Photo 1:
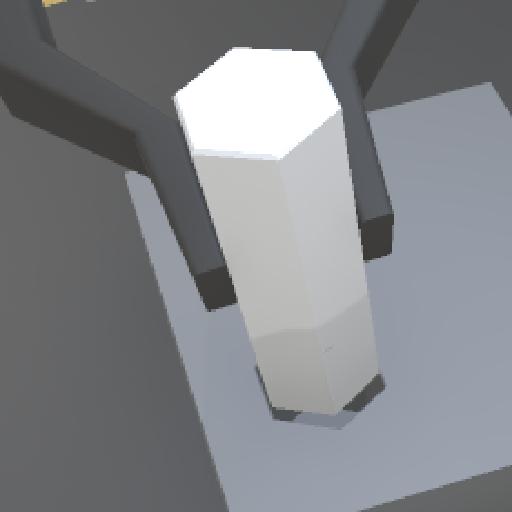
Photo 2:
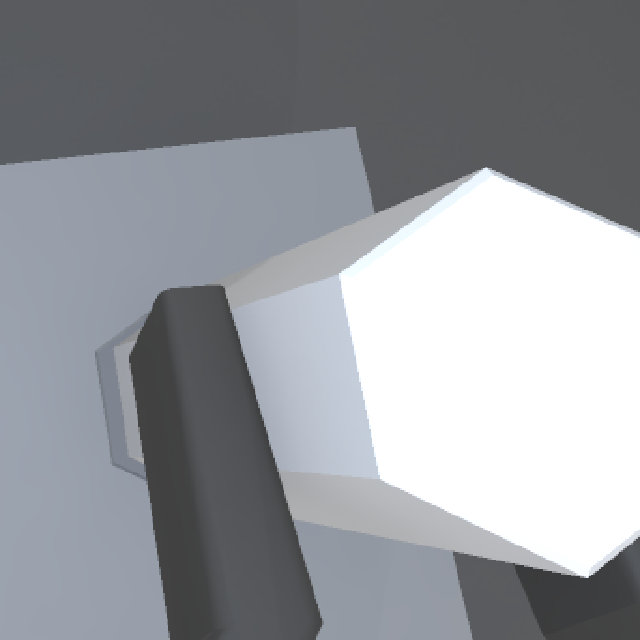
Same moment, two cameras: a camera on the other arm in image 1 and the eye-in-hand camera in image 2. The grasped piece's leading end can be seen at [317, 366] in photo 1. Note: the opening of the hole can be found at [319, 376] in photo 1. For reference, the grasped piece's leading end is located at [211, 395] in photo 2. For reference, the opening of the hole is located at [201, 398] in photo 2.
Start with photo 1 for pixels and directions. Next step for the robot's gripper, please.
Tilt the grasped piece's tail end 5° right, pivoting on its tip. Then guide it straight in.
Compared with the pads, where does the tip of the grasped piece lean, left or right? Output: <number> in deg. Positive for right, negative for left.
0
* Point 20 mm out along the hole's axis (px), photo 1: [312, 300]
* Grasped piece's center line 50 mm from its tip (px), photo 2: [465, 369]
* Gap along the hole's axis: 0.0032 m
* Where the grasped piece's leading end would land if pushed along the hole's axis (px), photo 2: [204, 395]
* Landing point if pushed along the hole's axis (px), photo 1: [318, 378]
